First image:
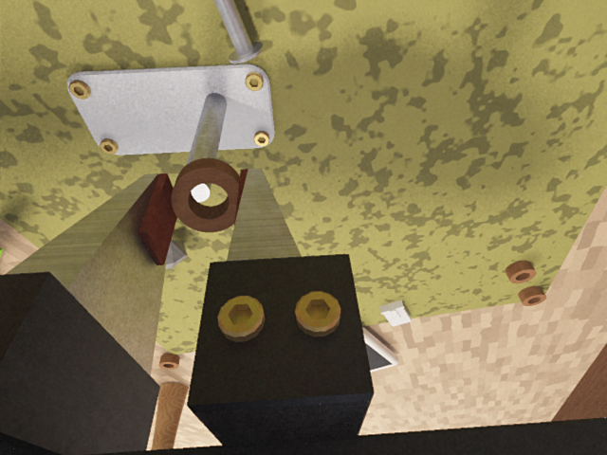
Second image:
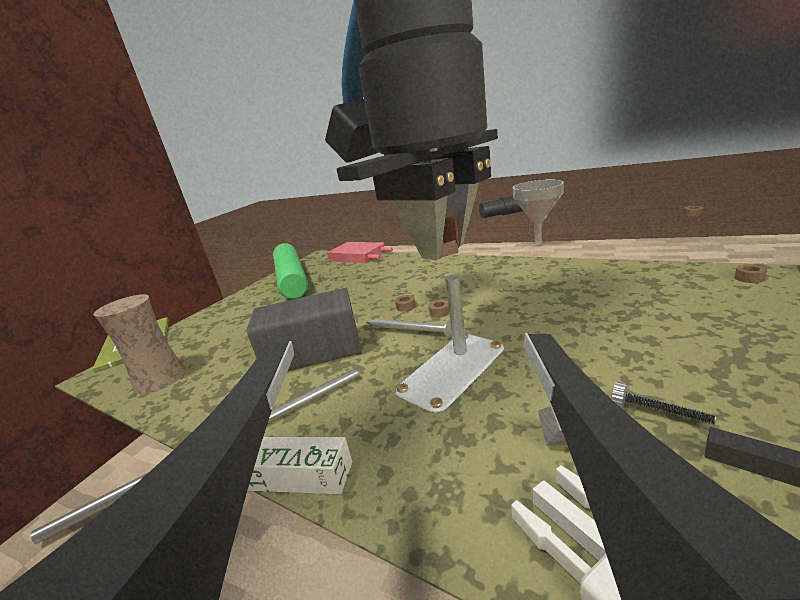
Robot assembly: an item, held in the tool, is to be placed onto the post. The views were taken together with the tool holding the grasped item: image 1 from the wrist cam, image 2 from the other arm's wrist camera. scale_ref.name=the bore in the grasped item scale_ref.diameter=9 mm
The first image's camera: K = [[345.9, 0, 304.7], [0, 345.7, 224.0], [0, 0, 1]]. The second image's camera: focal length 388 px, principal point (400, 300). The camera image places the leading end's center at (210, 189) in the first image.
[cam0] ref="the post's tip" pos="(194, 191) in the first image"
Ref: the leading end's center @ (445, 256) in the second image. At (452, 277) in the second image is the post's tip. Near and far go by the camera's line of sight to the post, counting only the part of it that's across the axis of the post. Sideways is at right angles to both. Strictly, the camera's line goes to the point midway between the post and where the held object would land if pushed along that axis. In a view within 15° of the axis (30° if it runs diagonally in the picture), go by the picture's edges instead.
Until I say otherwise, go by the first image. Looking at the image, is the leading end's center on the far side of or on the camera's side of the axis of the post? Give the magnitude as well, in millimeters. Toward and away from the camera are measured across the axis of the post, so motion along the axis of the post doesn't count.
10.8 mm to the camera's side

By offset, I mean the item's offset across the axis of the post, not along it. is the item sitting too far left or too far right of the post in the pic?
too far right

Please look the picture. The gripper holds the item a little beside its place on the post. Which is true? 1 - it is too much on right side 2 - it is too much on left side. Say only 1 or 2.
1

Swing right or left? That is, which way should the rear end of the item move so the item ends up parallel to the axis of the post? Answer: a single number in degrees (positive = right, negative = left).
-1.4

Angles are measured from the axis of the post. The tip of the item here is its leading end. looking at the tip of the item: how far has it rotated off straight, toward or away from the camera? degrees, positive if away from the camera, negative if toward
+20.0°
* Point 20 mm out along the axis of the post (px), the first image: (181, 245)
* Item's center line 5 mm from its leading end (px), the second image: (443, 248)
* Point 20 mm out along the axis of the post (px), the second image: (448, 244)
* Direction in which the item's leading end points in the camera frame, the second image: [0.28, 0.96, 0.09]
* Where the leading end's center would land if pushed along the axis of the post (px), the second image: (447, 271)
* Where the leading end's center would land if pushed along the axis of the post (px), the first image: (214, 165)

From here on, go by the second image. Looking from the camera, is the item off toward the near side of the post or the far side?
Far side

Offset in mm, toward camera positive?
-11.2 mm

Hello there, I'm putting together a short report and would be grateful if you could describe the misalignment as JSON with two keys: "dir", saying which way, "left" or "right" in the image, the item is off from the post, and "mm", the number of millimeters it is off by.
{"dir": "left", "mm": 2.2}

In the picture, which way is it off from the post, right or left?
left
